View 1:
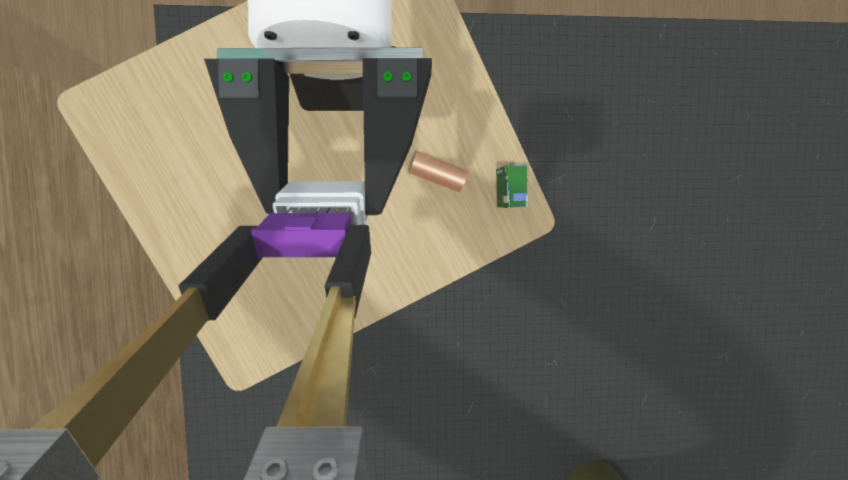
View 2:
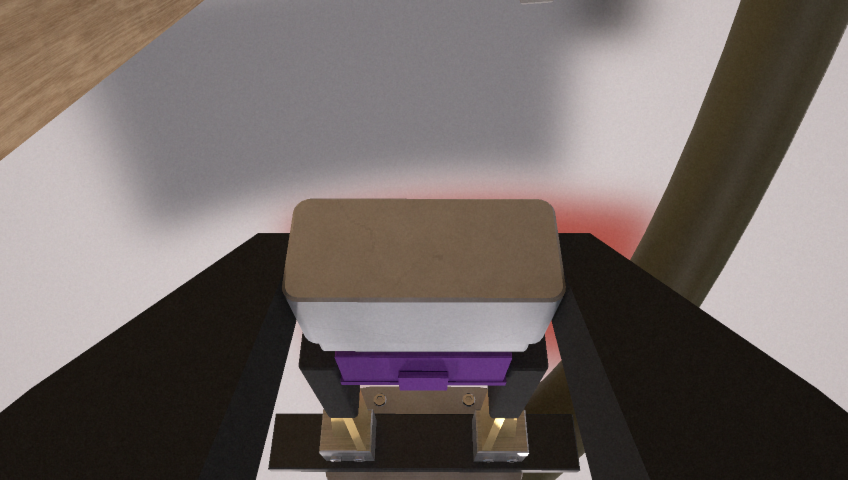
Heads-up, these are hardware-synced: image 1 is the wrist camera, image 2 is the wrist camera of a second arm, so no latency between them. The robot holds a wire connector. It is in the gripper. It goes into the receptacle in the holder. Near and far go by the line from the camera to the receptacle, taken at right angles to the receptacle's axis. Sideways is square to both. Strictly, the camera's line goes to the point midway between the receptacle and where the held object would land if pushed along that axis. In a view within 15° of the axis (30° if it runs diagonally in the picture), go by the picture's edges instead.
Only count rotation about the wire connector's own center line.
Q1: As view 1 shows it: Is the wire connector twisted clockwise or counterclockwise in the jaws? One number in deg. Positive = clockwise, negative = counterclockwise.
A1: 0
